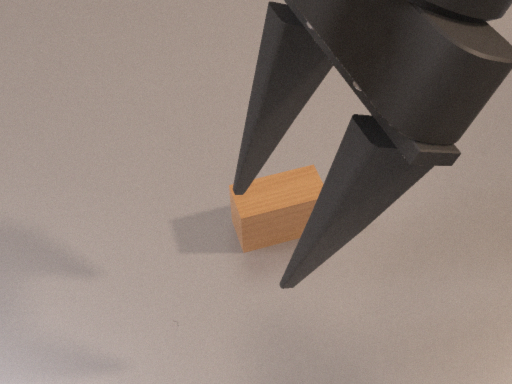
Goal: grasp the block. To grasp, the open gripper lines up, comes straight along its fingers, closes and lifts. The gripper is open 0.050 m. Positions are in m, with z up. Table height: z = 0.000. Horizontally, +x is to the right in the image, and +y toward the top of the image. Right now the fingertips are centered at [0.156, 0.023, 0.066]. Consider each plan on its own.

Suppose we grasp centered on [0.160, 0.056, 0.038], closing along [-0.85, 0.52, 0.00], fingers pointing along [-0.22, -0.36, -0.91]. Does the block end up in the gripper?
No.

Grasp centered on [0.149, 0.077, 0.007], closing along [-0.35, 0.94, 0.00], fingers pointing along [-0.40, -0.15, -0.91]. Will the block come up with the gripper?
Yes.

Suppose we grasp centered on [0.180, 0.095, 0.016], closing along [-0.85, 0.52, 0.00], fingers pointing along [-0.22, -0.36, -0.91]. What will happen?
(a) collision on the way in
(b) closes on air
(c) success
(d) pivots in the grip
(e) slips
e

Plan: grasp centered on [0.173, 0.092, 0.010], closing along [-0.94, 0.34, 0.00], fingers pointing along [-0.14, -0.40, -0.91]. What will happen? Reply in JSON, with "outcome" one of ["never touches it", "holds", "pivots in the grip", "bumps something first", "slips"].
{"outcome": "slips"}

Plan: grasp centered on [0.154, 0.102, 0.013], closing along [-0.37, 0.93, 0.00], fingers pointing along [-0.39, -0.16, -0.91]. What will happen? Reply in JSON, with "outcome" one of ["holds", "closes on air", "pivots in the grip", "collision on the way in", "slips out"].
{"outcome": "collision on the way in"}

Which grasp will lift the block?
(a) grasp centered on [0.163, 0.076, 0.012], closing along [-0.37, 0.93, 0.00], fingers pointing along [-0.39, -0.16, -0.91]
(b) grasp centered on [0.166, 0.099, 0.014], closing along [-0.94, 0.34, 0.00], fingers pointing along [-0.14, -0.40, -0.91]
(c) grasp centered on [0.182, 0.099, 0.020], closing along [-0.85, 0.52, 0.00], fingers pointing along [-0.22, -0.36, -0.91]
(a)
